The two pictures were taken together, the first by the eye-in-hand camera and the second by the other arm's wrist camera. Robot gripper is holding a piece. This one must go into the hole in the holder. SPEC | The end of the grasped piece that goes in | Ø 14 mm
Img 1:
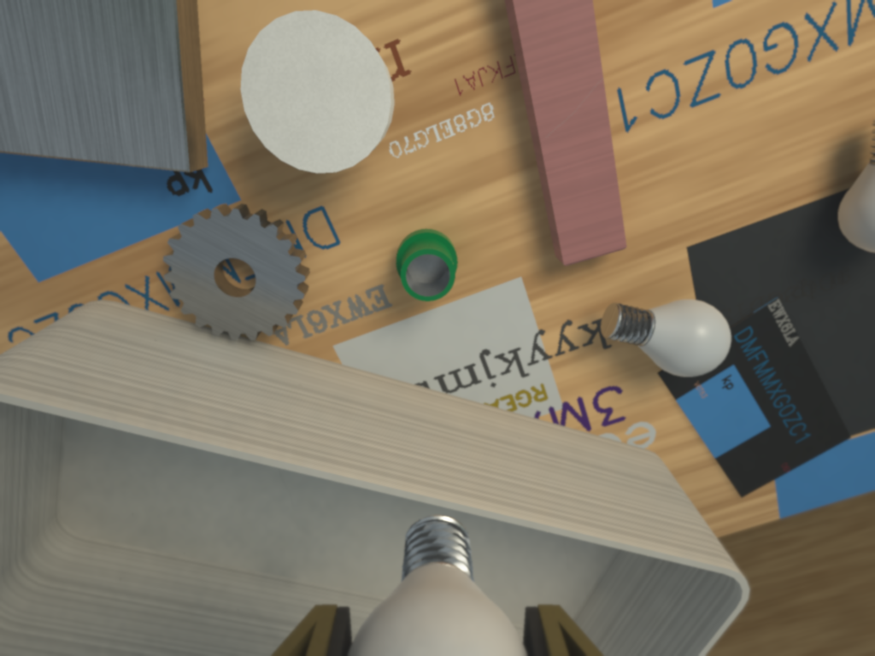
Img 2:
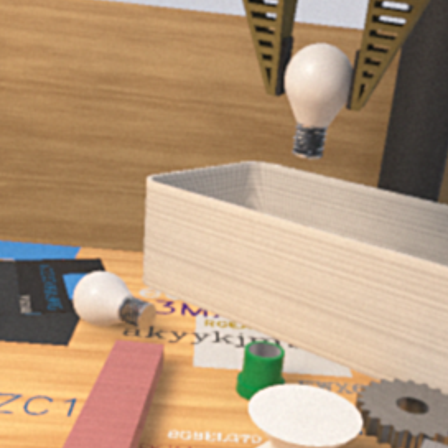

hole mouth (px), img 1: (428, 275)
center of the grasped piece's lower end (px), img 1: (437, 540)
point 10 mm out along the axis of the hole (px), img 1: (428, 285)
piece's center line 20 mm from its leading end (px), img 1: (437, 622)
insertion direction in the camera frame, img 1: [-0.04, -0.40, 0.92]
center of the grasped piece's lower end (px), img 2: (307, 154)
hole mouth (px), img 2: (264, 350)
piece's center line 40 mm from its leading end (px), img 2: (322, 58)
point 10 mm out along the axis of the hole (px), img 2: (267, 329)
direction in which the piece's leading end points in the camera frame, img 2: [-0.12, 0.87, 0.48]
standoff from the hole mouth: 82.3 mm
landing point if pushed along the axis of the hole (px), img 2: (284, 324)
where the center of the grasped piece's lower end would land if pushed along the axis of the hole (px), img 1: (427, 361)

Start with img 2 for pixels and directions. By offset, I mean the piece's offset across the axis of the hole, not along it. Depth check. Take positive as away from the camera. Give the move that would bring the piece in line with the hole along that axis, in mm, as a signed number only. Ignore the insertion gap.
-31.3

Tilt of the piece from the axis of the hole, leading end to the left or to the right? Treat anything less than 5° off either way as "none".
none

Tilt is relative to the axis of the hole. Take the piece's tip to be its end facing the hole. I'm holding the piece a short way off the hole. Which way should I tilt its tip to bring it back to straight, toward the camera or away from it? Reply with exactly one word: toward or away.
toward

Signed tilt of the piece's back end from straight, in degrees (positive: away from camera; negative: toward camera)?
-5°

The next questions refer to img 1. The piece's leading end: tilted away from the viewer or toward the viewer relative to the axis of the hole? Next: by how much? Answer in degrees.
away, 5°
